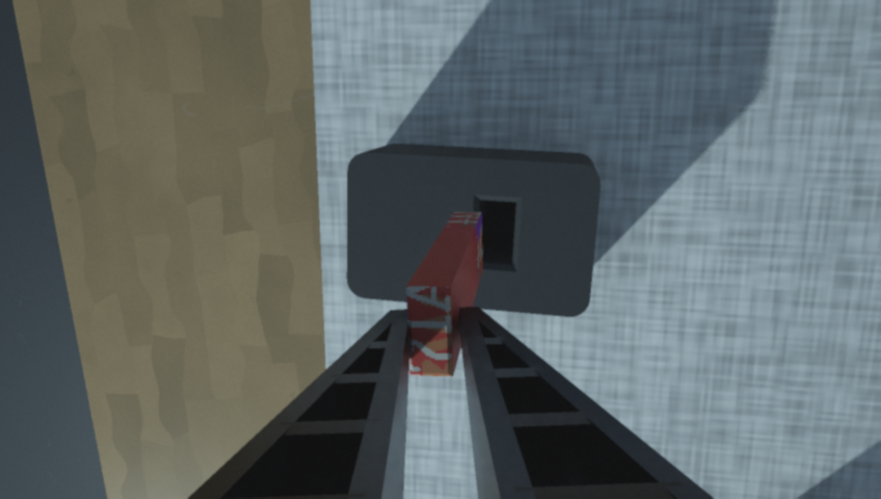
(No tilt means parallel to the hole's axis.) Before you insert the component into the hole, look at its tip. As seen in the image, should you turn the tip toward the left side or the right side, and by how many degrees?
The right side, 2 degrees

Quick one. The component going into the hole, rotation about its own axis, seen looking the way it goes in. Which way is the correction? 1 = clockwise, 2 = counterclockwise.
1

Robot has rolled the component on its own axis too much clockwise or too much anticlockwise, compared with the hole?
anticlockwise

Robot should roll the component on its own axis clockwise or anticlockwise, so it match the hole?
clockwise

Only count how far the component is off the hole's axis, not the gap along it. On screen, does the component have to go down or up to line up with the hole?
Down

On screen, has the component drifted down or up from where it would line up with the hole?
Up

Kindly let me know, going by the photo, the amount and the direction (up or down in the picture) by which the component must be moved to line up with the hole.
Down, 2 mm

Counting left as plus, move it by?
-5 mm

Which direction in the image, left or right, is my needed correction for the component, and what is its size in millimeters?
Right, 5 mm

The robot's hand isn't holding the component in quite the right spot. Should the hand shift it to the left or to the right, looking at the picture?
It should shift it to the right.
